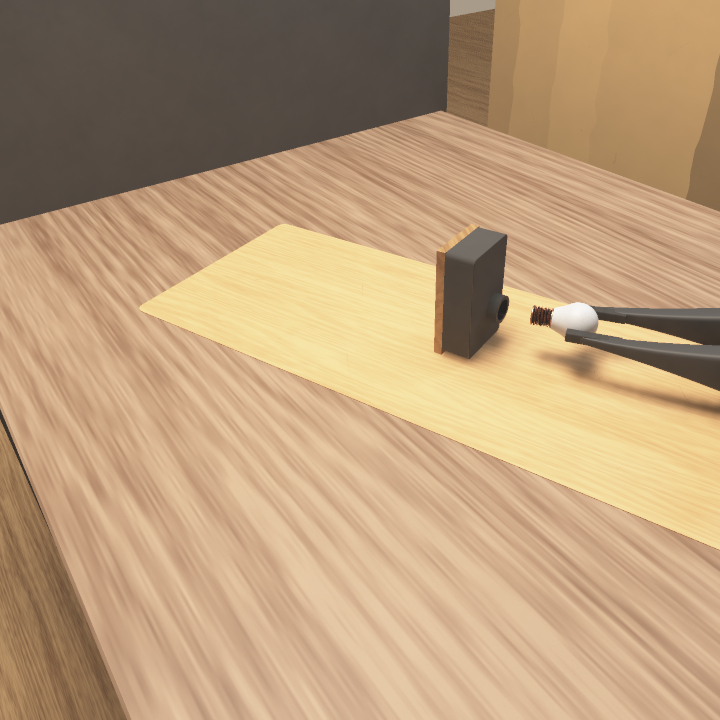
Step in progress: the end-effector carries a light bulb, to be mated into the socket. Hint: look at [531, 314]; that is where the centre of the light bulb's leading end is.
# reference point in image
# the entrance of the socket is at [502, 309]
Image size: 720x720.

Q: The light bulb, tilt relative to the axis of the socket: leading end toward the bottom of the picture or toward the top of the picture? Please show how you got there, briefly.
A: Leading end at [531, 314]
50 mm back along its center line: [594, 325]
If it were straight, that would be at [590, 332]
The difference has a component of 8.3 px toward the top of the picture
At about 1.27 px/mm, that's 8.3 / 1.27 = 6.5 mm
Its tail end leans asin(6.5 / 50) = 7° that way, so its leading end points toward the bottom of the picture
Answer: Down

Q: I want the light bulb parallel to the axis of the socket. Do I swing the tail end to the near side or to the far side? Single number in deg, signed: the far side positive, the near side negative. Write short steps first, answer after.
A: If it were straight, the light bulb would be seen about 72° from end-on
It's seen about 84° from end-on
Its tail end leans 84 - 72 = 12° to the far side, so its leading end points to the near side
Answer: -12
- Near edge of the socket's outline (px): [499, 308]
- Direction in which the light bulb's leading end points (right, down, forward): [-0.93, -0.19, 0.32]
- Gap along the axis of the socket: 26.0 mm
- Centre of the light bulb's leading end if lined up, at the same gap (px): [531, 318]
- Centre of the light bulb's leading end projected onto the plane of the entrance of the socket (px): [503, 306]
